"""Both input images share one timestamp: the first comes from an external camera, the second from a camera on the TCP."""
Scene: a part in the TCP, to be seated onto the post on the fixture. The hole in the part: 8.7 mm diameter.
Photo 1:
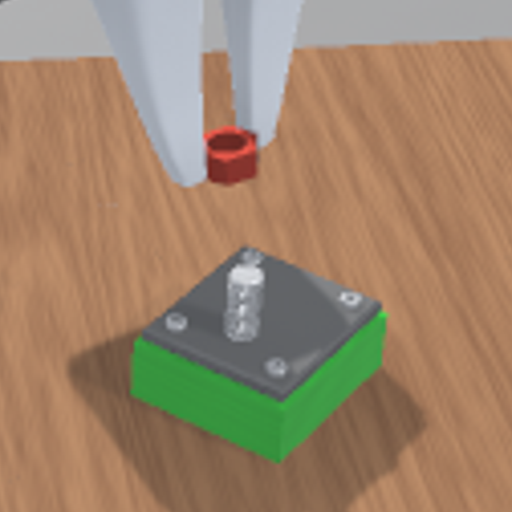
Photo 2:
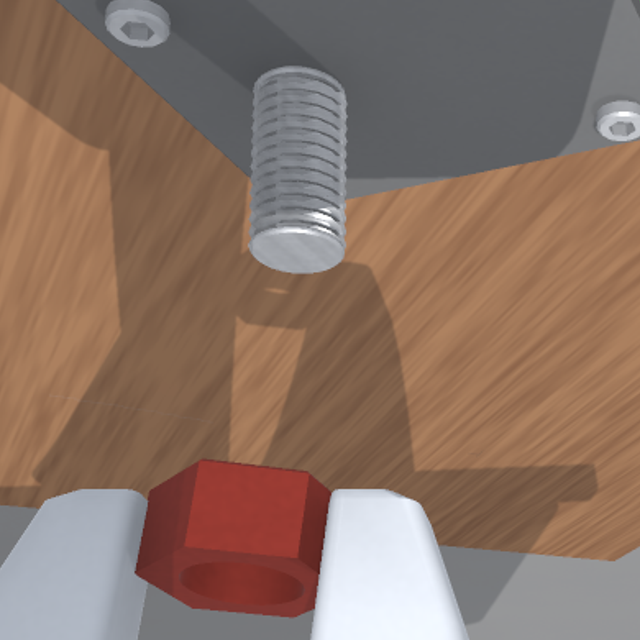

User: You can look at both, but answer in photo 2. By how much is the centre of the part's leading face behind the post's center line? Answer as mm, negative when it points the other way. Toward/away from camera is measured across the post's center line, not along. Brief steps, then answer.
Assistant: Photo 2: leading end at [255, 498], post at [297, 253]
Photo 1: leading end at [229, 169], post at [246, 274]
Let g be the gap along the axis, d the offset away from photo 2's camera, and s the offset to the right in photo 2
s ≈ -2.7 mm
In photo 2 it looks 18.2 mm out along the axis: 0.88 g + 0.47 d + 0.01 s = 18.2
In photo 1 it looks 22.6 mm out along the axis: 0.82 g - 0.5 d + 0.29 s = 22.6
Solving: g = 24.4 mm, d = -6.8 mm
Final answer: -6.8
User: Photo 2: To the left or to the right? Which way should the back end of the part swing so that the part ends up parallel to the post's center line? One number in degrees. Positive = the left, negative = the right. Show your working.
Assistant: Leading end at [255, 498]
10 mm back along its center line: [235, 626]
If it were straight, that would be at [252, 629]
The difference has a component of 16.2 px to the left
At about 14.71 px/mm, that's 16.2 / 14.71 = 1.1 mm
Its back end leans asin(1.1 / 10) = 6° that way, so its leading end points to the right
Final answer: -6
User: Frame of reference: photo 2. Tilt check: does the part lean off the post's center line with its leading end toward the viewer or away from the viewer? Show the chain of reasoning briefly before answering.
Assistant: If it were straight, the part would be seen about 71° from end-on
It's seen about 67° from end-on
Its back end leans 71 - 67 = 4° toward the viewer, so its leading end points away from the viewer
Final answer: Away
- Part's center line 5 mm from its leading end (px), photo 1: [227, 149]
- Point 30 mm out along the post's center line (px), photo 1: [256, 161]
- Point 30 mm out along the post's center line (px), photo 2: [291, 595]
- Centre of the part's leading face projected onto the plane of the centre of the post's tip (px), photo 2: [263, 209]
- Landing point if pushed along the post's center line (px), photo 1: [221, 260]
